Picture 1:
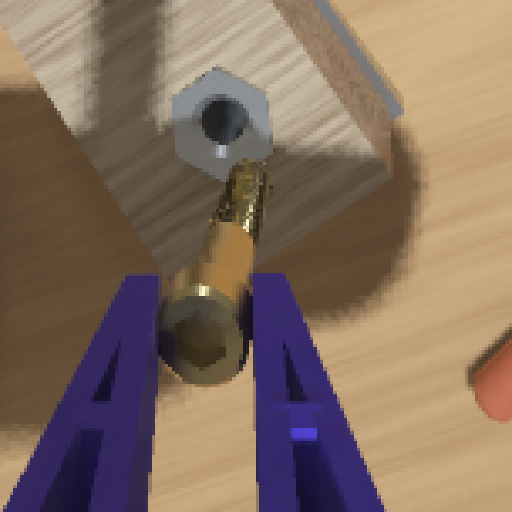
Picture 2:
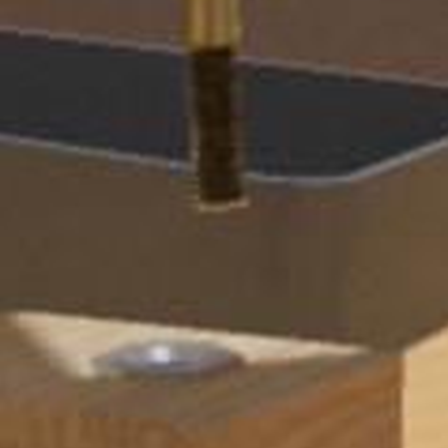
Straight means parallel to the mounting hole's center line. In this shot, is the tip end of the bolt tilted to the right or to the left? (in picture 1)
It's tilted to the right.
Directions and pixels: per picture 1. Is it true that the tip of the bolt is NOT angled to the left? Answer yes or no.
yes
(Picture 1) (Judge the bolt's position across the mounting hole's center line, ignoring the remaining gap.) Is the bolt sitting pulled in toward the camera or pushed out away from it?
Pulled in toward the camera, 2.6 mm.
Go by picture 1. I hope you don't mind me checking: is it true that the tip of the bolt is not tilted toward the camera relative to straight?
Yes
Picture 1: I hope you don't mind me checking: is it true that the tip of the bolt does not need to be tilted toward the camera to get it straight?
No
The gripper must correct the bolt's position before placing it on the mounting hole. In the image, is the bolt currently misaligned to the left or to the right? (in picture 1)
To the right
